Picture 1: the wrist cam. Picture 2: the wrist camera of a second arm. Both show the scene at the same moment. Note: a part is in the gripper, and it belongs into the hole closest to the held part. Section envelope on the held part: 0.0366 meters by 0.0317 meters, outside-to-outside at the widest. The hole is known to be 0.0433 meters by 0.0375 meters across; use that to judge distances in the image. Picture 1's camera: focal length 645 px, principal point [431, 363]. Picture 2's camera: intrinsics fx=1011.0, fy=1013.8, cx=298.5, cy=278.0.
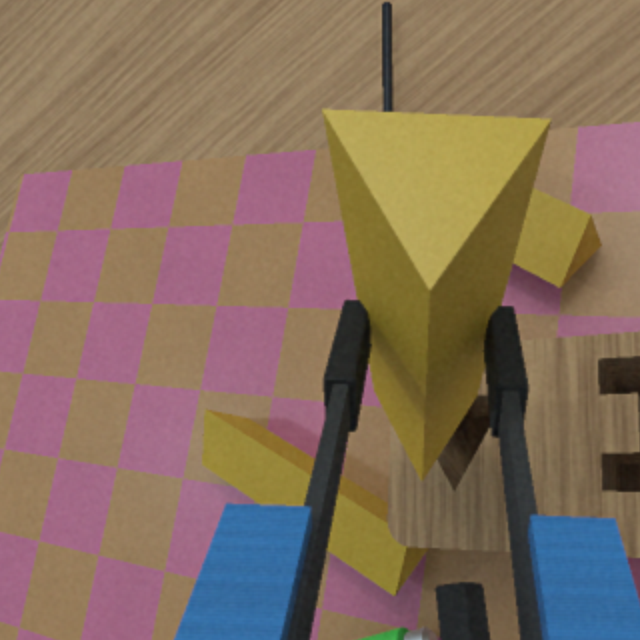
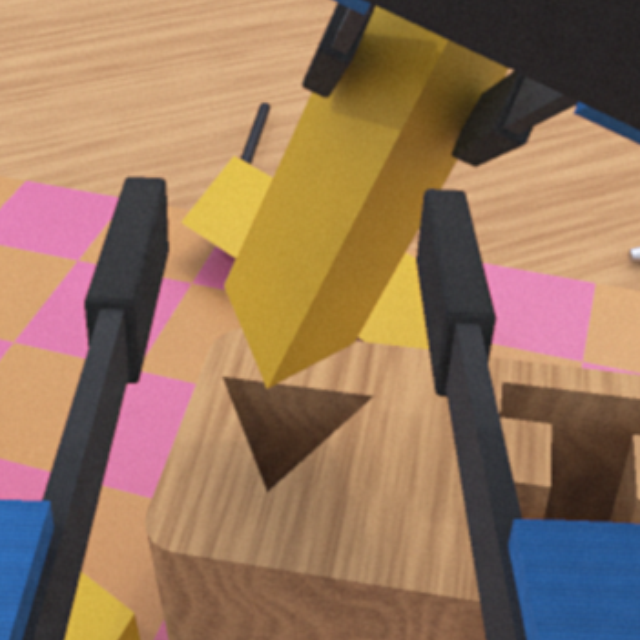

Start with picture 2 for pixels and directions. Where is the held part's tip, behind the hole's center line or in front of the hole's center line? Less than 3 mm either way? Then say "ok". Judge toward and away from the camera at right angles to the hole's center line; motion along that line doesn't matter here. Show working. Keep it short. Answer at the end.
Picture 2: tip at [282, 337], hole at [288, 419]
Picture 1: tip at [424, 422], hole at [454, 427]
Let g be the gap along the axis, d the offset away from picture 2's camera, and s the offset to the right in picture 2
s ≈ -0.4 mm
In picture 2 it looks 19.9 mm out along the axis: 0.67 g + 0.74 d = 19.9
In picture 1 it looks 1.7 mm across the axis (down is positive): -0.83 d - 0.55 s = 1.7
Solving: g = 31.7 mm, d = -1.8 mm
So: ok

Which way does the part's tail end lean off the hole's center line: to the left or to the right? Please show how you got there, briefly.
Tip at [282, 337]
50 mm back along its center line: [367, 172]
If it were straight, that would be at [273, 167]
The difference has a component of 94.2 px to the right
At about 4.58 px/mm, that's 94.2 / 4.58 = 20.6 mm
Its tail end leans asin(20.6 / 50) = 24° that way, so its tip points to the left
So: right

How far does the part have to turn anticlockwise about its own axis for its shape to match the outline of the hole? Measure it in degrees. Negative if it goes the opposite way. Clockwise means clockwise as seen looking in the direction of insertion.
-1

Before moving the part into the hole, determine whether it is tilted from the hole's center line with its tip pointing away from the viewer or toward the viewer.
toward
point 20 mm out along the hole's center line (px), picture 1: [436, 420]
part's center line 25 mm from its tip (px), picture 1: [425, 399]
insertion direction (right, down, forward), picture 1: [0.37, 0.21, 0.91]
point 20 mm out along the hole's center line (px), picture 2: [285, 365]
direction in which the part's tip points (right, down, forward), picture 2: [-0.38, 0.76, 0.52]
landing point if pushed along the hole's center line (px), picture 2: [286, 424]
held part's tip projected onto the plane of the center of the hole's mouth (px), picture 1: [455, 432]

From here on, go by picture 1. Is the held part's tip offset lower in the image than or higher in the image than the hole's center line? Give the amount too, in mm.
1.7 mm lower

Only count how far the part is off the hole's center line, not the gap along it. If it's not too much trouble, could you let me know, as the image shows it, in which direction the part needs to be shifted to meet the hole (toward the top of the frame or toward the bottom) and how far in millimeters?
Toward the top of the frame, 1.7 mm
